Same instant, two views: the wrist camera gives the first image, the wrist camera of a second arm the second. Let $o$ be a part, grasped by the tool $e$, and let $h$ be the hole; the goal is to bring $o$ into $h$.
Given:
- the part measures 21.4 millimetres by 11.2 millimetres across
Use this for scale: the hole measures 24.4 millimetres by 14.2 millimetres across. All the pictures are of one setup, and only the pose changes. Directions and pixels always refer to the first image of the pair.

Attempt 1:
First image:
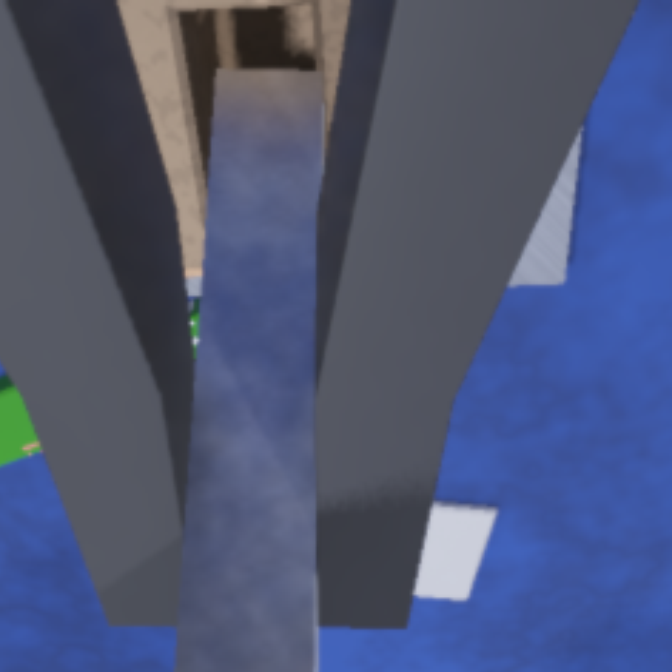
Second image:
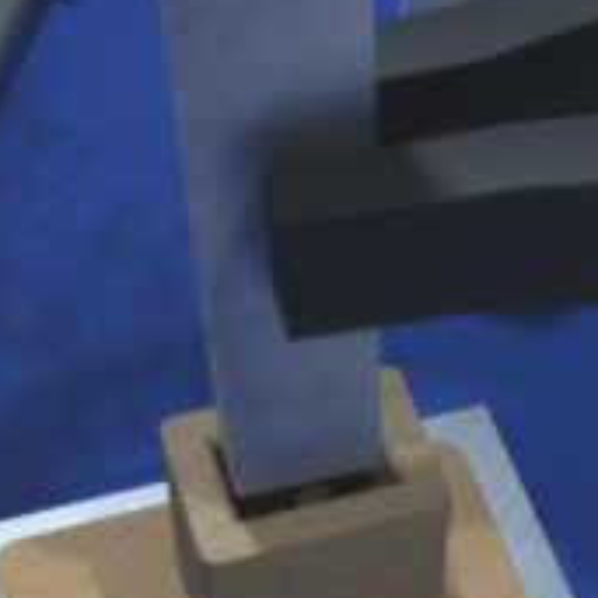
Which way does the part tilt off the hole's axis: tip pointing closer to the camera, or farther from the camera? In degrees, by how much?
Closer, 1.8 degrees
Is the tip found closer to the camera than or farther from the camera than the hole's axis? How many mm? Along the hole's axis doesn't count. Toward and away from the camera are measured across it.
Farther, 0.9 mm
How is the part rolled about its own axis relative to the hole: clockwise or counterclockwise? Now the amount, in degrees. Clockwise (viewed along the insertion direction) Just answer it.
Clockwise, 3.4 degrees
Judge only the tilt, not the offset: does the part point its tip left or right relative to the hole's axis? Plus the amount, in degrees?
Left, 0.2 degrees
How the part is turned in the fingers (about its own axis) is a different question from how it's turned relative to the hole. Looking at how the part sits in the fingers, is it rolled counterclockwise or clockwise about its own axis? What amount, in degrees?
0.0 degrees
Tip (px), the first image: (273, 162)

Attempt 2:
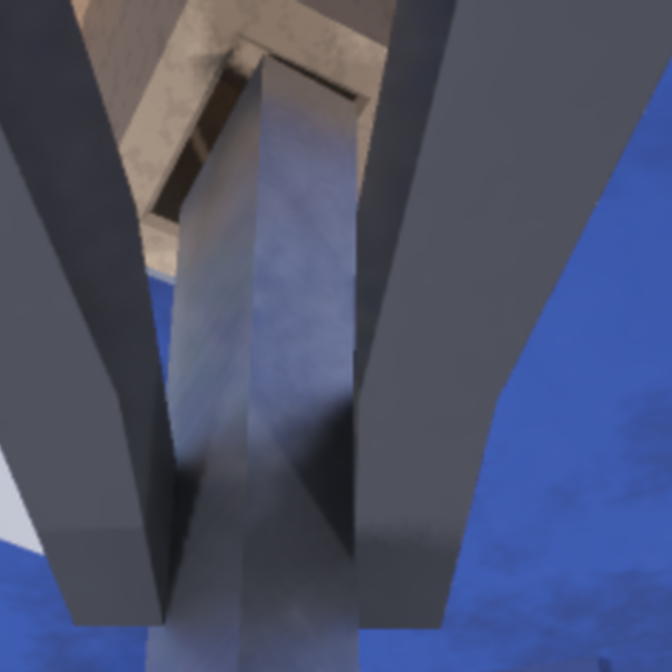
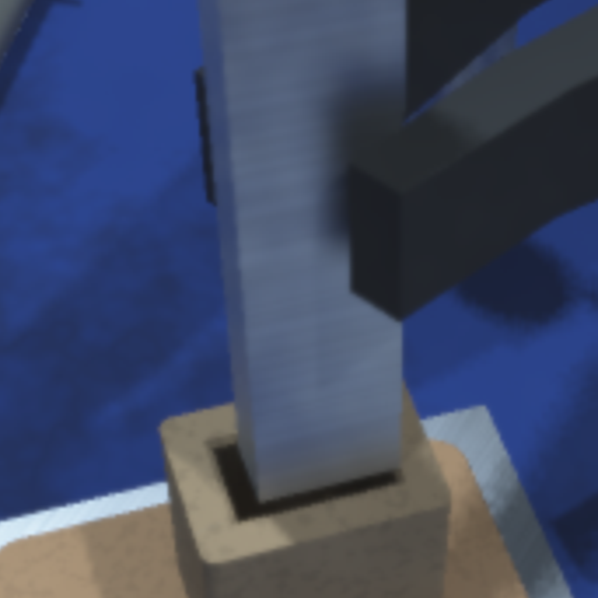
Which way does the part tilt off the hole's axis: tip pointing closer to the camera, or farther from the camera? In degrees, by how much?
Farther, 2.8 degrees
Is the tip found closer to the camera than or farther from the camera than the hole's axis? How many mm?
Closer, 1.4 mm
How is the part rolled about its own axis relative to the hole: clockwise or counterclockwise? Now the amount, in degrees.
Counterclockwise, 0.2 degrees
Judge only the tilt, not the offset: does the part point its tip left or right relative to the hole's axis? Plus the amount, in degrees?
Right, 4.1 degrees
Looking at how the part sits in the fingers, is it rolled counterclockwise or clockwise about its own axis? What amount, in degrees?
Clockwise, 29.3 degrees
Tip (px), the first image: (265, 158)

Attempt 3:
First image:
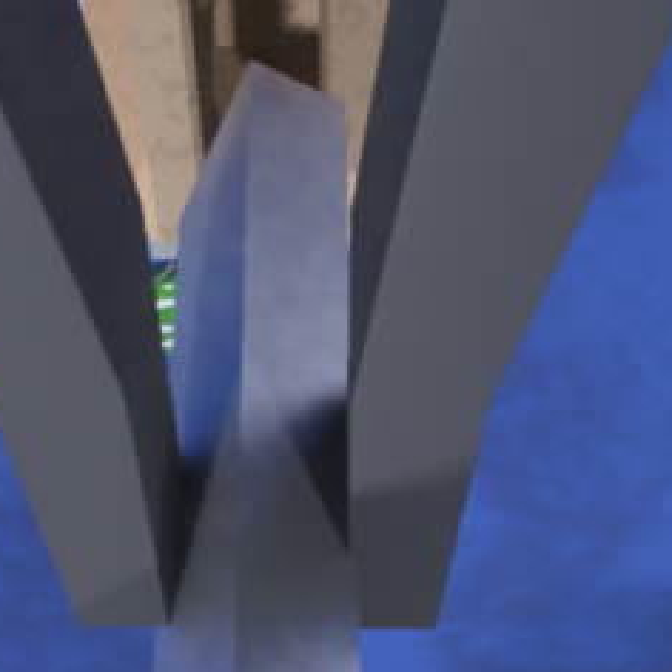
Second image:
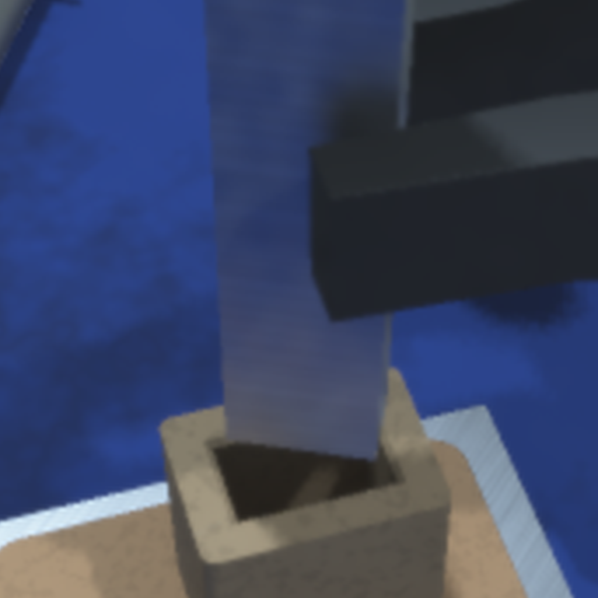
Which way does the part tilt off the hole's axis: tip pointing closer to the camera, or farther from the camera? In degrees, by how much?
Farther, 1.0 degrees
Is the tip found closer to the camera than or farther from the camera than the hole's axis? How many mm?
Closer, 0.5 mm
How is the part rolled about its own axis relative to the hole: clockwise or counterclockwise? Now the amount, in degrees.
Clockwise, 26.0 degrees
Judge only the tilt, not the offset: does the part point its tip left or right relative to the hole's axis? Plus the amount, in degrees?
Left, 0.8 degrees
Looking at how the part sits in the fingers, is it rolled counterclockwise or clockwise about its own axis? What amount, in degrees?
Clockwise, 25.9 degrees
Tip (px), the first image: (259, 164)

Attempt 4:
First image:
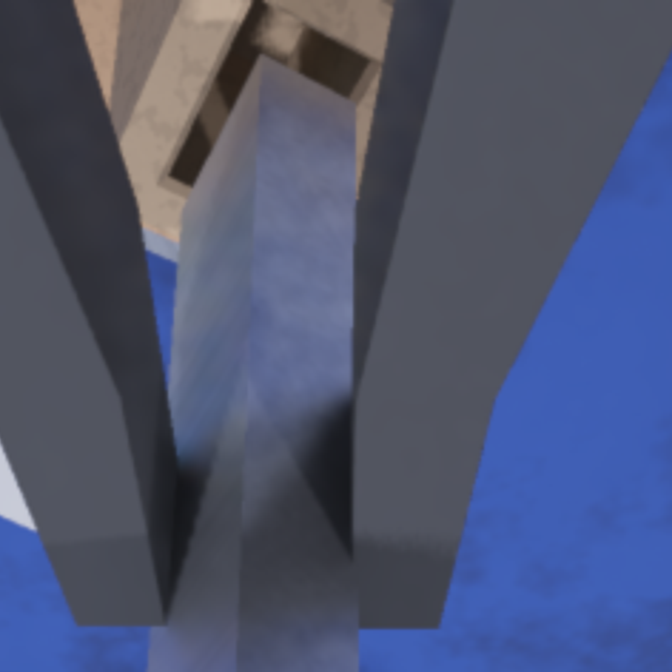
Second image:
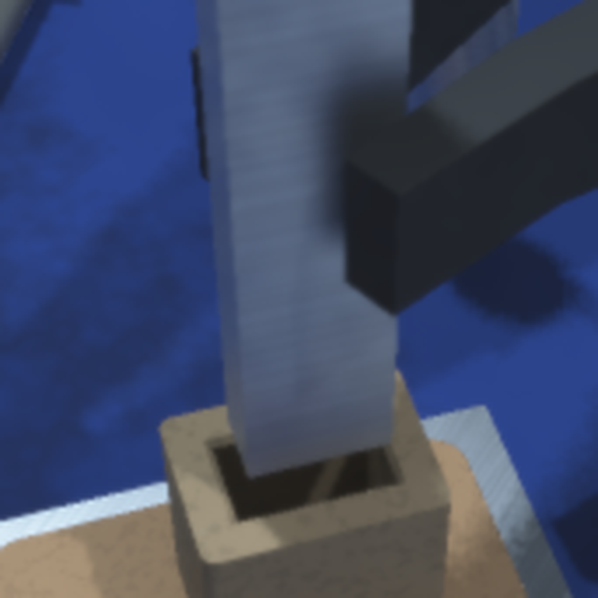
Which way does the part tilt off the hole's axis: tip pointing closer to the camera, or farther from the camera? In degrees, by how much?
Farther, 0.1 degrees
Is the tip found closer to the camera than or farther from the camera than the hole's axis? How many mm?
Closer, 0.9 mm
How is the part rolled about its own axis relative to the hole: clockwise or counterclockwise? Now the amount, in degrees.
0.0 degrees
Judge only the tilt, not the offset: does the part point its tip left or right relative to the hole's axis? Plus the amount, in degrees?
0.0 degrees
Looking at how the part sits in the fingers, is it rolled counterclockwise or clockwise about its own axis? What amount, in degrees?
Clockwise, 28.3 degrees
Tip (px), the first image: (265, 158)

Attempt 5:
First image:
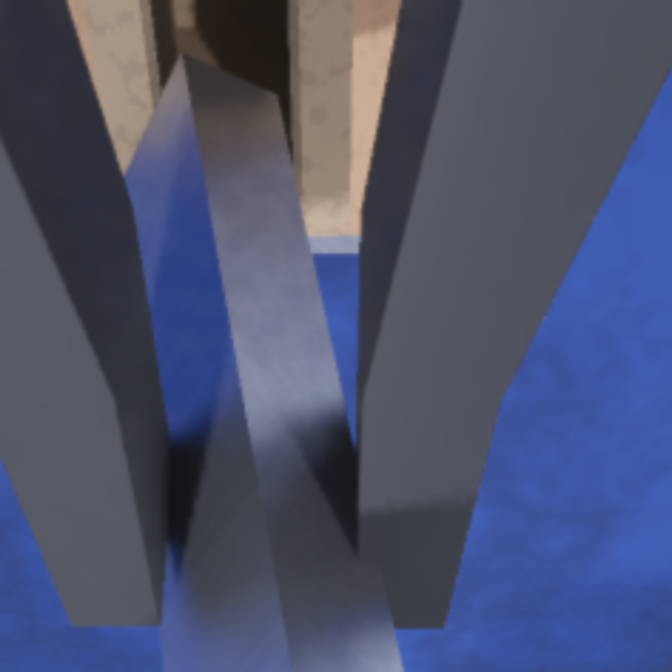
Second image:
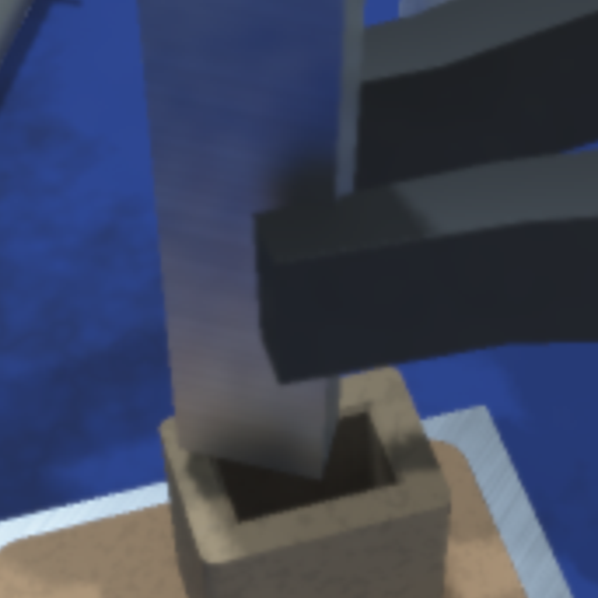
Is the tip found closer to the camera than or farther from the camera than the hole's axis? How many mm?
Farther, 5.9 mm
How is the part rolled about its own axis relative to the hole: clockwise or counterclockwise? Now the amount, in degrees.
Clockwise, 30.2 degrees
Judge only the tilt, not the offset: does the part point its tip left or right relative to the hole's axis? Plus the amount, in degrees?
Left, 7.4 degrees
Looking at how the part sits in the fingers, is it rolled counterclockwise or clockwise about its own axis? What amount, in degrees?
Clockwise, 30.2 degrees
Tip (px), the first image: (187, 158)

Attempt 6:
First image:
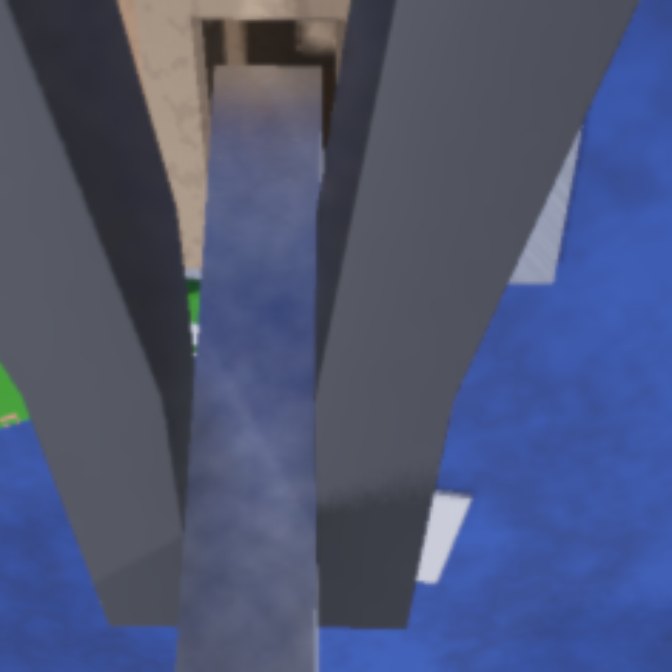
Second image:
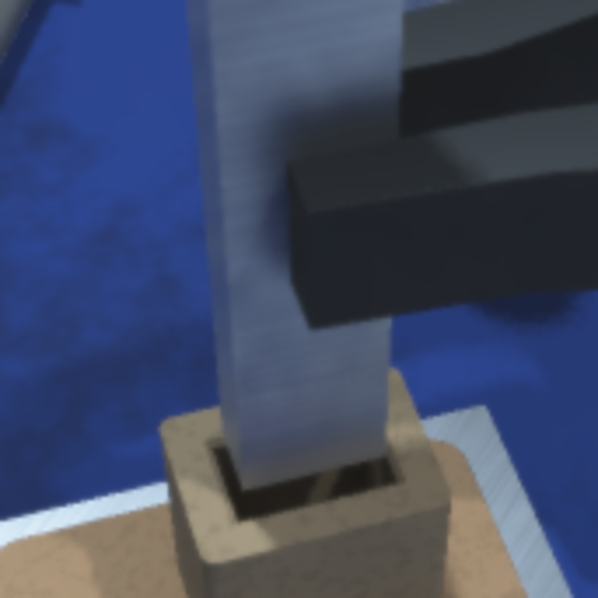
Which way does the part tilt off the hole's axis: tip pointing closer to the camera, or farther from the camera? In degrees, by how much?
0.0 degrees
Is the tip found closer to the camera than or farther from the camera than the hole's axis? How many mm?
0.0 mm
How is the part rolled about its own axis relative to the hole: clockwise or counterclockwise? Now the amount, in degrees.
0.0 degrees
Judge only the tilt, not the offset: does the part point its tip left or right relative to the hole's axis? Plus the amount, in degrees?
0.0 degrees
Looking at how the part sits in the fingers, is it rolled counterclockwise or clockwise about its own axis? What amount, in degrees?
0.0 degrees
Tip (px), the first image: (272, 158)
